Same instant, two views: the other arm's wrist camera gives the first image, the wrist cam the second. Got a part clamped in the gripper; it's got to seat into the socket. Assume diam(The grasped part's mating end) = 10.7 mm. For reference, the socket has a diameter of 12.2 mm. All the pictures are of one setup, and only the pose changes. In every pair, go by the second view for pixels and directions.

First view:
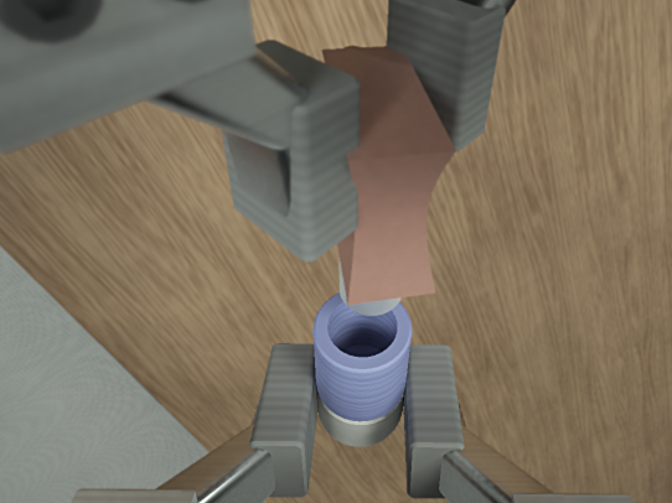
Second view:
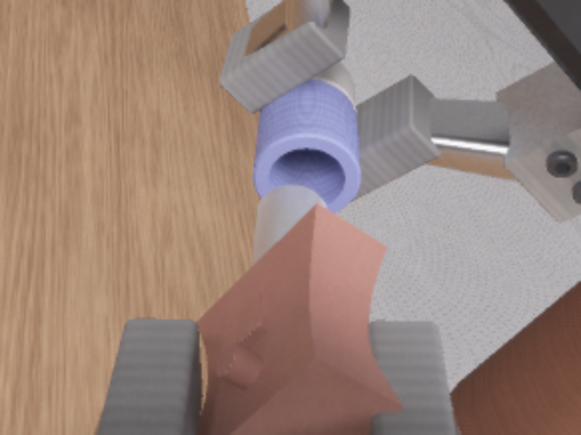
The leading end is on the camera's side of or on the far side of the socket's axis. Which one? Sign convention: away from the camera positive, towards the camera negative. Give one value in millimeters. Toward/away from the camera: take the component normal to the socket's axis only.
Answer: 0

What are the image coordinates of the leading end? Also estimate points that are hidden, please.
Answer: (292, 211)

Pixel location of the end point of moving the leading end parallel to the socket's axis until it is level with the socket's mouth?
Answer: (293, 179)

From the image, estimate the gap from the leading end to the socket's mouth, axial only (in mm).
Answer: 7

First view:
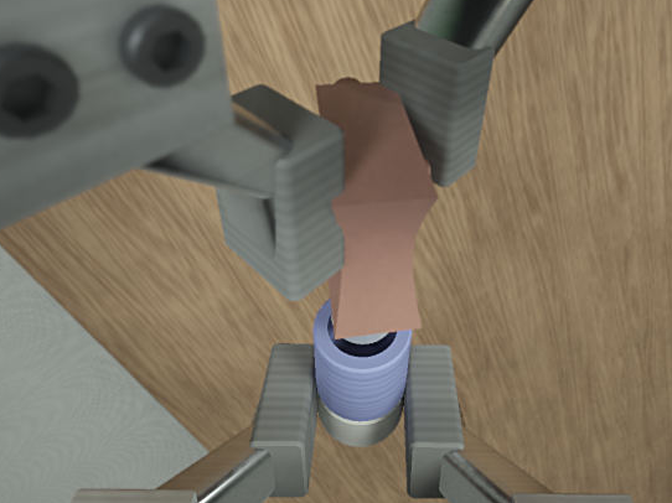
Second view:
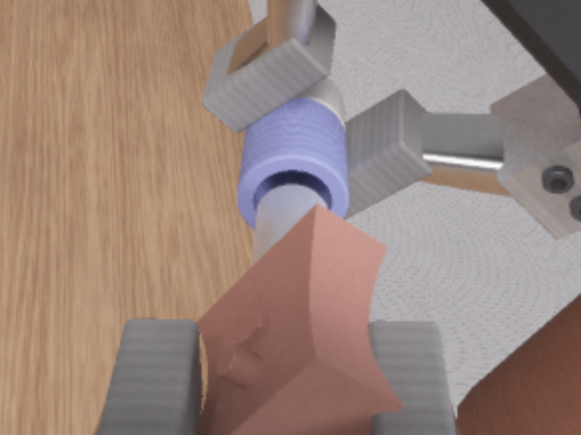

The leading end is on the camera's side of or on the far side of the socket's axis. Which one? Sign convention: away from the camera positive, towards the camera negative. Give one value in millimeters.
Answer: 0

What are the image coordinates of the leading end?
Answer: (292, 211)

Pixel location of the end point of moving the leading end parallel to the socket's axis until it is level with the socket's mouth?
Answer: (292, 201)

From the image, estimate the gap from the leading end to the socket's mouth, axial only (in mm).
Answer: 2

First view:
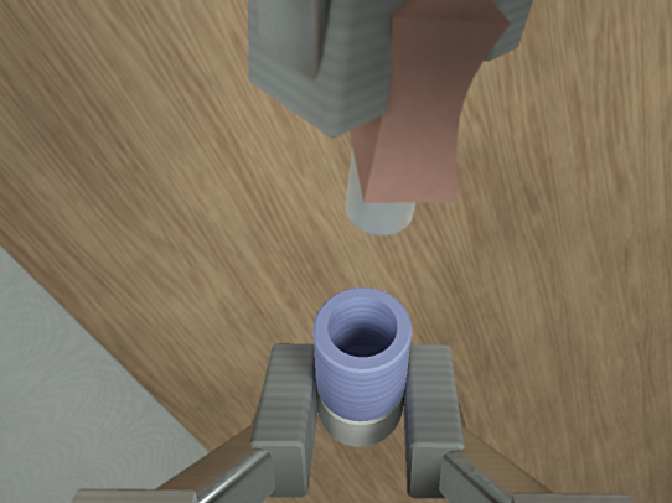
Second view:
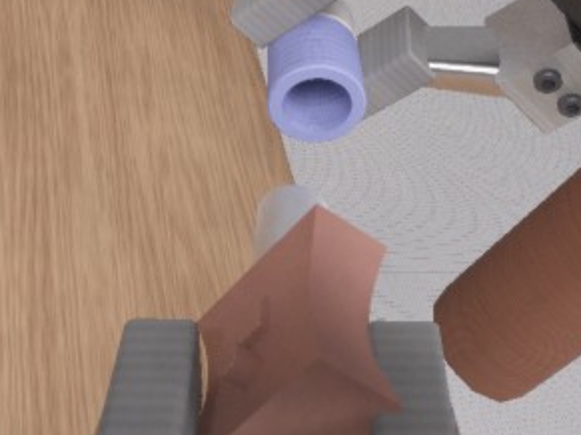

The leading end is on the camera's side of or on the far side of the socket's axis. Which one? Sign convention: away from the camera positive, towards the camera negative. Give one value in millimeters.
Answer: +2

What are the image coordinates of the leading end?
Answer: (292, 211)

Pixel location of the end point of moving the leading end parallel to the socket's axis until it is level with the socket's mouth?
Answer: (289, 114)

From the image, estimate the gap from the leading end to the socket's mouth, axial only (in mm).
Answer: 23

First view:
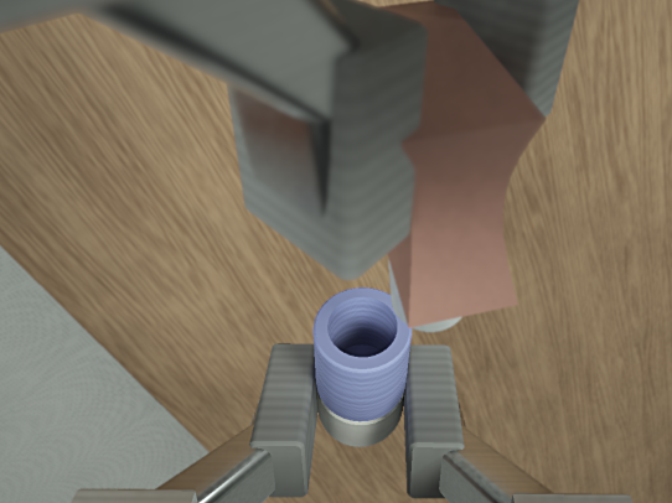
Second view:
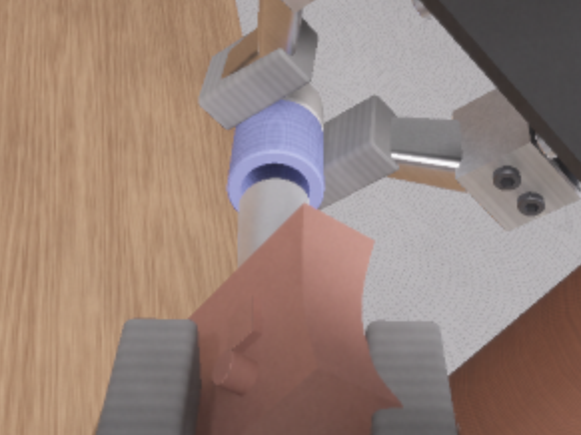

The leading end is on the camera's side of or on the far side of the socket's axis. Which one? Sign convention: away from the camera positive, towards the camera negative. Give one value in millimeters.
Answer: -13

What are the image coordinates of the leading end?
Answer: (274, 204)

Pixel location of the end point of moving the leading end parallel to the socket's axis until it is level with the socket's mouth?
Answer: (279, 130)

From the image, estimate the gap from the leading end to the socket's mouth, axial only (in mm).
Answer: 19

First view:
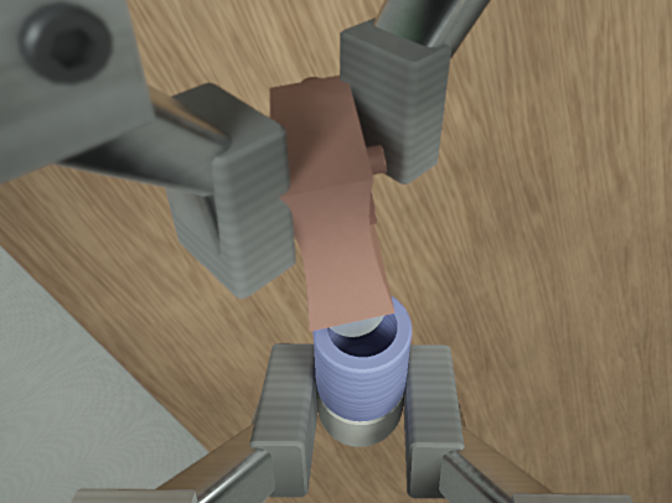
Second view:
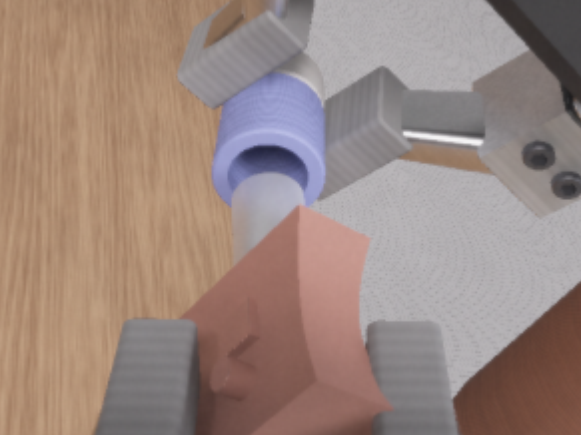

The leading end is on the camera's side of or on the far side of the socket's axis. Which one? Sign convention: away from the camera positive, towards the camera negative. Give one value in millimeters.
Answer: +2

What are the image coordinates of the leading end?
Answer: (267, 196)

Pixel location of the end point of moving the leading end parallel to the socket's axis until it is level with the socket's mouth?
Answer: (268, 186)

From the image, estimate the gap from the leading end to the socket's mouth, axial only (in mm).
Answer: 2
